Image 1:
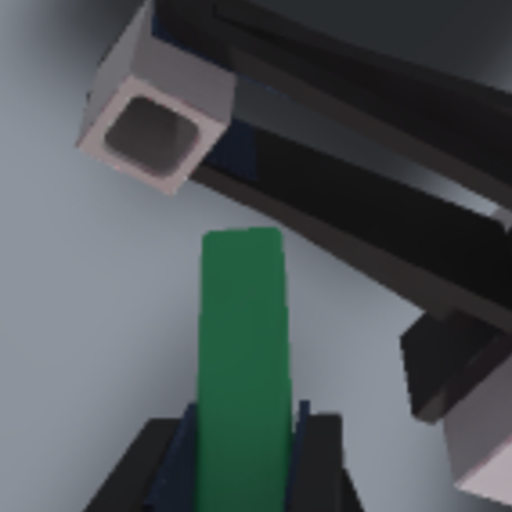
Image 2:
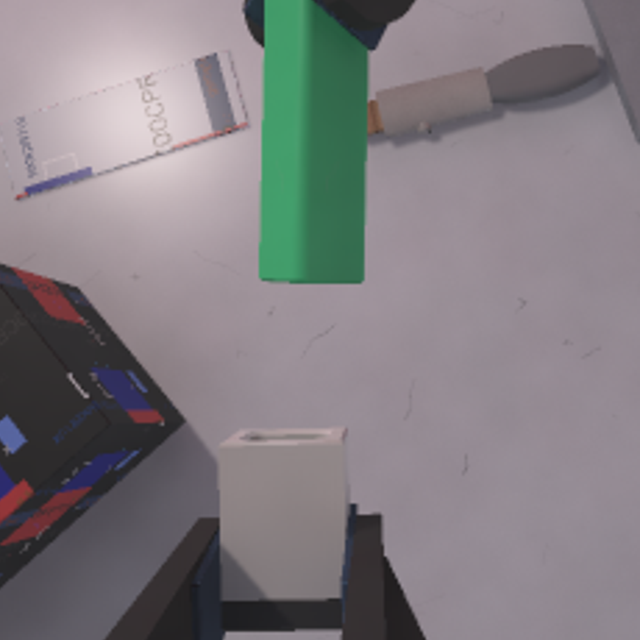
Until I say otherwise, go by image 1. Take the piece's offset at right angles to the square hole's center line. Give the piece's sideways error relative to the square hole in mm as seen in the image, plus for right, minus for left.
+15.1 mm

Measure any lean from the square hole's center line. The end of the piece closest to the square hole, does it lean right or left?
It leans left.

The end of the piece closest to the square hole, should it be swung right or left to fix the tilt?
It should be swung right.

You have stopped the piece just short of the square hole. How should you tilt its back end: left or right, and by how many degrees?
Left, 5°

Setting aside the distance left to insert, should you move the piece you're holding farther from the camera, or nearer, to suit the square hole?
Nearer

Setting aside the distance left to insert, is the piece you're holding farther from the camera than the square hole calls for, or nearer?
Farther

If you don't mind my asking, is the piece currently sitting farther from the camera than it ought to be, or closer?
farther
